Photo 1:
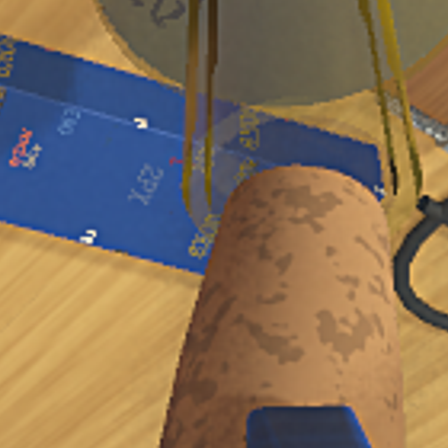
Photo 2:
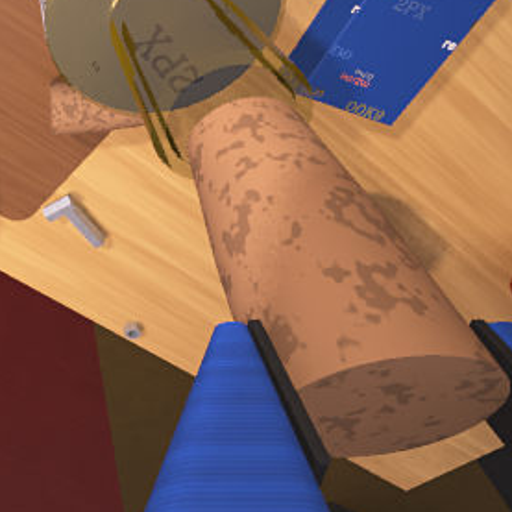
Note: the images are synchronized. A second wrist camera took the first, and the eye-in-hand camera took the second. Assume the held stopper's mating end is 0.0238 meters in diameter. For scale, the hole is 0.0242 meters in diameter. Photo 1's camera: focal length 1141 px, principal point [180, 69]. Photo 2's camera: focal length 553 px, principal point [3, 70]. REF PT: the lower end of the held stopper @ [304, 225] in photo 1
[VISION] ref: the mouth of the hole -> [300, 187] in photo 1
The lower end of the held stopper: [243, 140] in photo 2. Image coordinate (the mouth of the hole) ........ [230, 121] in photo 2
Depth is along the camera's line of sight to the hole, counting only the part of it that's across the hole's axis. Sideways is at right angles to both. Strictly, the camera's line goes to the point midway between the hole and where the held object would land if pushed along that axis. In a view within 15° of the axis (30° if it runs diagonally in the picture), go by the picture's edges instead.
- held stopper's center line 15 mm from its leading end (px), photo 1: [294, 323]
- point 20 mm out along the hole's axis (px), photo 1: [310, 314]
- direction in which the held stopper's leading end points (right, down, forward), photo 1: [0.15, -0.62, 0.77]
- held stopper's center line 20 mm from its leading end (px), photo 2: [291, 232]
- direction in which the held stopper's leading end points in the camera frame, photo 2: [0.00, -0.58, 0.81]
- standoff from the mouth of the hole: 6.4 mm
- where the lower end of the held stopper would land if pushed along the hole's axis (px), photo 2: [230, 120]
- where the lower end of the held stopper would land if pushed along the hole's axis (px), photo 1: [301, 187]
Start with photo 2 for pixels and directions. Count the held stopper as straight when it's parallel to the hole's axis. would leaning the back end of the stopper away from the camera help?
no
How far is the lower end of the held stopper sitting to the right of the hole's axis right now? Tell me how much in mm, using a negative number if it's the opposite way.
0.0
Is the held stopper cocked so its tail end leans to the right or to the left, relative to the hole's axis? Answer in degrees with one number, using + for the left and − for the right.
4
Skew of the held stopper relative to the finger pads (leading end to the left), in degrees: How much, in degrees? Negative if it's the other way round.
0
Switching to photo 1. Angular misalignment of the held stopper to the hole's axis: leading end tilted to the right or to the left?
right
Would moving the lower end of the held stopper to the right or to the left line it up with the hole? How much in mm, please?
0.1 mm left
